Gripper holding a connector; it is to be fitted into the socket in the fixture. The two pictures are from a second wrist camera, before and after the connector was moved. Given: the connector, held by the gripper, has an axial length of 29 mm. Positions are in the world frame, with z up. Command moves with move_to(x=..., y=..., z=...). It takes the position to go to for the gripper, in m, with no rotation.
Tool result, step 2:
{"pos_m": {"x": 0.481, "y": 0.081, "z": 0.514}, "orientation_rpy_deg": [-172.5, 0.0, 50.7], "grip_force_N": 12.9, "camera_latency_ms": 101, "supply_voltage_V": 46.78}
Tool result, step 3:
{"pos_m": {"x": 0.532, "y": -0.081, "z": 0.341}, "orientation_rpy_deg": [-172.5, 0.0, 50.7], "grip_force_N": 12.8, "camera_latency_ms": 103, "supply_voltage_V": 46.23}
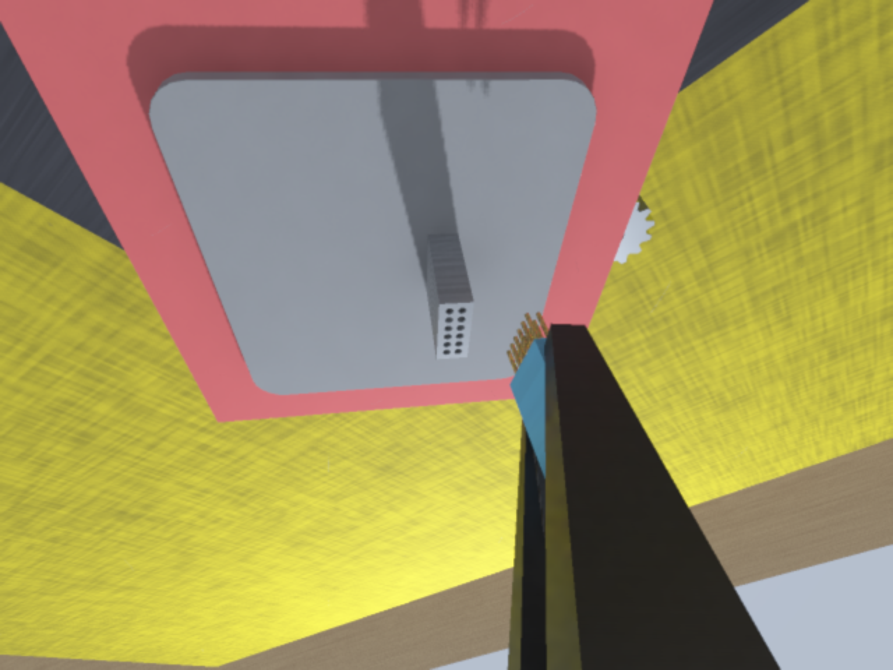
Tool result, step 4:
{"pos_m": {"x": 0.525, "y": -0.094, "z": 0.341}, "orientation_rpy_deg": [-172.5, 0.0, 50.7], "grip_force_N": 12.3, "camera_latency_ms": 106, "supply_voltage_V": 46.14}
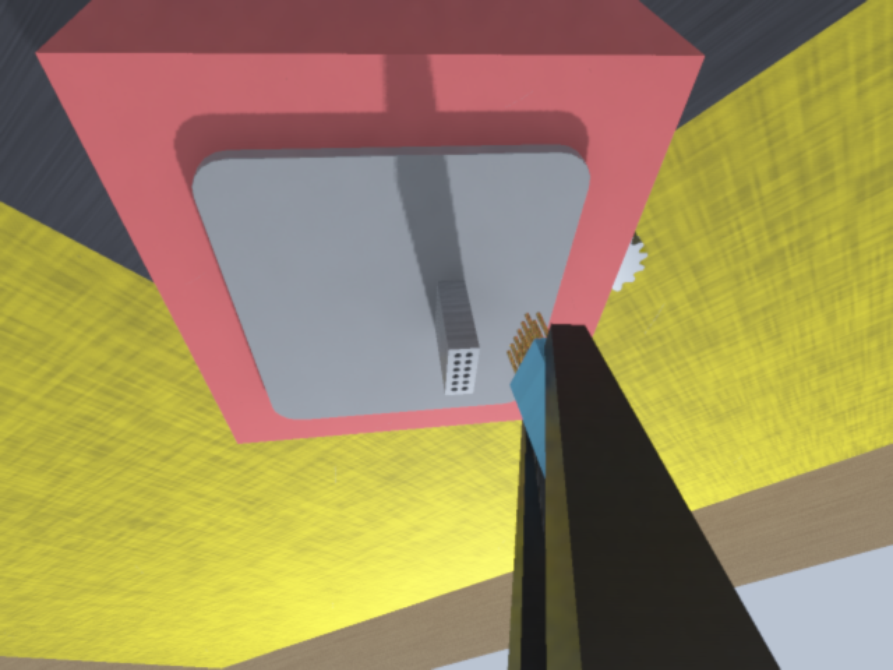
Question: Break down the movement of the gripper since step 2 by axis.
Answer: {"x": 0.044, "y": -0.175, "z": -0.173}

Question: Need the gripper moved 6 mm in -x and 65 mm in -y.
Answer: move_to(x=0.519, y=-0.159, z=0.341)
